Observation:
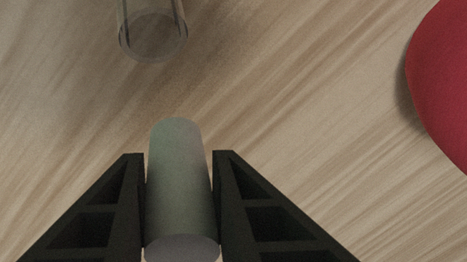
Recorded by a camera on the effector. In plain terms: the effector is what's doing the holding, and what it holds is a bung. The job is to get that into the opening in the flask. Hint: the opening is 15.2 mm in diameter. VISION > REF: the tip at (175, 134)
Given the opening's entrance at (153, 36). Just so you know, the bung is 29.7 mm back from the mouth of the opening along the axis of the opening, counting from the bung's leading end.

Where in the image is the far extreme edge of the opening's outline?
(156, 57)

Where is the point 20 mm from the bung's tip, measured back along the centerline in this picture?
(179, 200)

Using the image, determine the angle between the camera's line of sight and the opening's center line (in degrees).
37

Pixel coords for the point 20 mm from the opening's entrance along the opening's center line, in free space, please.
(160, 85)

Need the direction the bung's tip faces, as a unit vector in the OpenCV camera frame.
[-0.04, -0.74, 0.67]

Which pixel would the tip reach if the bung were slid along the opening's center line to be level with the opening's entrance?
(163, 58)

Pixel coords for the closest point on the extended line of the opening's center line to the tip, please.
(164, 112)

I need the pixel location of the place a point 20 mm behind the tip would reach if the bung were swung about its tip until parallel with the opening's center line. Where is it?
(186, 200)

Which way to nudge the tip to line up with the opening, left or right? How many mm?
1.7 mm left

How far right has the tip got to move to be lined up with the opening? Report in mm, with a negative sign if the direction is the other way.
-1.7

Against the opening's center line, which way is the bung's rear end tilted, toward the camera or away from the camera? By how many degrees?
1° toward

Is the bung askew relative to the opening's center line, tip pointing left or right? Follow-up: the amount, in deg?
4° right

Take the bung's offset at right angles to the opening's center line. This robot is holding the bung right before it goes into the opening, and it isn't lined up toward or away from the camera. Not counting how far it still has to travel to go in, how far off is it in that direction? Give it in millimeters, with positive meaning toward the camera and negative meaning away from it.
-8.2 mm
